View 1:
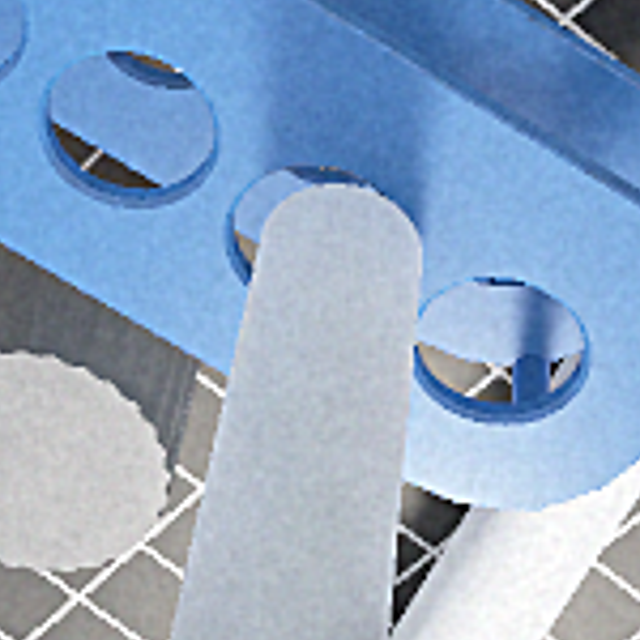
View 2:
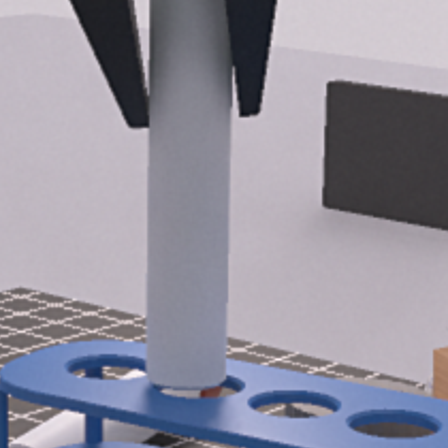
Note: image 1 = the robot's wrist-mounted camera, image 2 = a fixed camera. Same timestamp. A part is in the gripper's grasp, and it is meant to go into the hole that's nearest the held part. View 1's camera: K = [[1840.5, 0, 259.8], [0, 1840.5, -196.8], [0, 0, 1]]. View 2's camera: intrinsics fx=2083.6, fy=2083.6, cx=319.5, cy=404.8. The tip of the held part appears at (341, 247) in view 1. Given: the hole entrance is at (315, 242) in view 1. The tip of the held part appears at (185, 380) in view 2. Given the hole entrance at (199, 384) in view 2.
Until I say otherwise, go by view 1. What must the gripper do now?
Shift the part 3 mm to the left and 1 mm further from the camera. Then push it straight in.
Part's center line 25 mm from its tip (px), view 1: (318, 393)
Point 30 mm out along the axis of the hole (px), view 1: (283, 420)
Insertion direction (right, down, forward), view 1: [0.14, -0.39, 0.91]
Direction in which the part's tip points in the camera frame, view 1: [0.14, -0.39, 0.91]
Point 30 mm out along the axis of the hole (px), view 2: (201, 259)
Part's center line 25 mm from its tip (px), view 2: (187, 276)
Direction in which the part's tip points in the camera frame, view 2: [-0.03, 0.96, 0.29]
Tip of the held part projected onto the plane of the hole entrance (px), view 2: (185, 385)
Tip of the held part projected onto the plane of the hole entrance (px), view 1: (342, 241)
